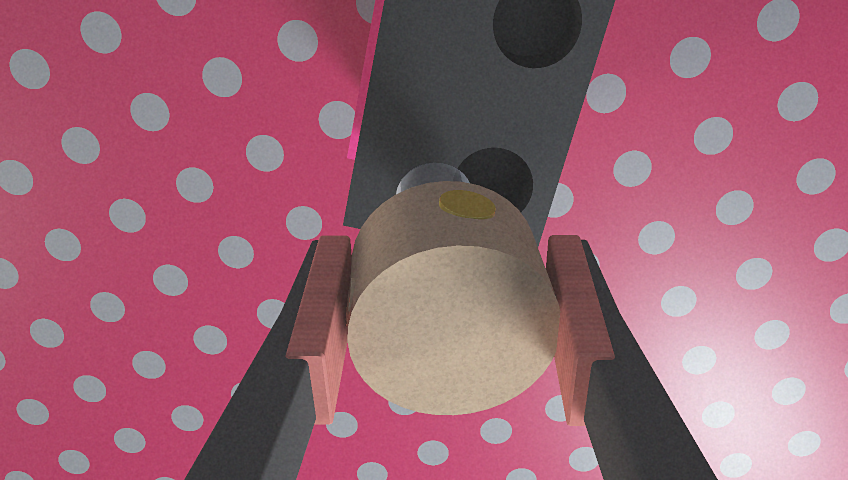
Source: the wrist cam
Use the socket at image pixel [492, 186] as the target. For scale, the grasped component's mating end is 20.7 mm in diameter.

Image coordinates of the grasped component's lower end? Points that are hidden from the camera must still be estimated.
(434, 196)
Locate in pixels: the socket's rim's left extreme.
(452, 190)
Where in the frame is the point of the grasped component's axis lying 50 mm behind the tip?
(450, 306)
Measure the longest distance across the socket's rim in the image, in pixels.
81 px
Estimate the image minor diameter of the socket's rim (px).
76 px
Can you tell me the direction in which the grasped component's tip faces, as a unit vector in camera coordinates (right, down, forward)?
[-0.06, -0.53, 0.85]
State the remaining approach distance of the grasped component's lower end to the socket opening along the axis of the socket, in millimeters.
8.7 mm
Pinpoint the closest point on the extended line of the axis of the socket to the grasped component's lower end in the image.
(494, 197)
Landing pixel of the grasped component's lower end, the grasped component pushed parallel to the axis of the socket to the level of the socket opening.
(434, 185)
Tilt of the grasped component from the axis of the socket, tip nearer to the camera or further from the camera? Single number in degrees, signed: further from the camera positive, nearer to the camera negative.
-8
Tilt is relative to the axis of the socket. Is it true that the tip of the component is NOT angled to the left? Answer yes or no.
no
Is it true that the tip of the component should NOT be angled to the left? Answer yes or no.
yes
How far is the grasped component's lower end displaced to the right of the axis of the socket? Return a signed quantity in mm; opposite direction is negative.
-16.3
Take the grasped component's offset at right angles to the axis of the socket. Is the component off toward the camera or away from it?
toward
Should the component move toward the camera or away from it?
away
